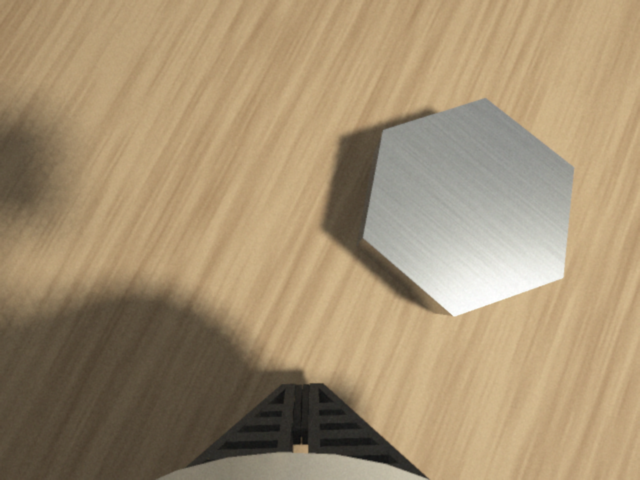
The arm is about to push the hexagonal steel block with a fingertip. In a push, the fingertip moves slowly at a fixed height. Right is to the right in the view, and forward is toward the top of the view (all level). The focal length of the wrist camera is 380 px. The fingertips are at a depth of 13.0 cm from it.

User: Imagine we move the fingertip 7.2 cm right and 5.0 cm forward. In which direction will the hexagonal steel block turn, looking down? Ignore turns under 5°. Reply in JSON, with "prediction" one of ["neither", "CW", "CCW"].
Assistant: {"prediction": "CCW"}

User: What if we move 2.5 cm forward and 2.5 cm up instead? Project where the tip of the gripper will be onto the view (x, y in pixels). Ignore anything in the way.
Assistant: [300, 319]

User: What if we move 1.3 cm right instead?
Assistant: [341, 390]
